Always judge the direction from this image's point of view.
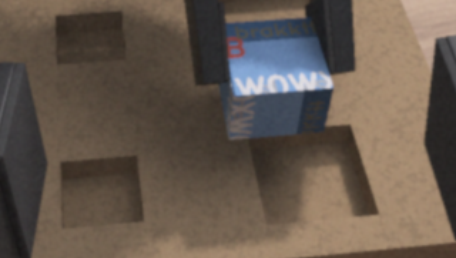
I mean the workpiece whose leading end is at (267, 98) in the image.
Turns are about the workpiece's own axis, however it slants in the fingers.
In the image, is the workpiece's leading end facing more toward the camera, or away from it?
Away

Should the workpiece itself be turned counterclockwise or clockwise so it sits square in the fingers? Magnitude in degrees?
0 deg

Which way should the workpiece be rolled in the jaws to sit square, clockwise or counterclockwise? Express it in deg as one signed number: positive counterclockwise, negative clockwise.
0
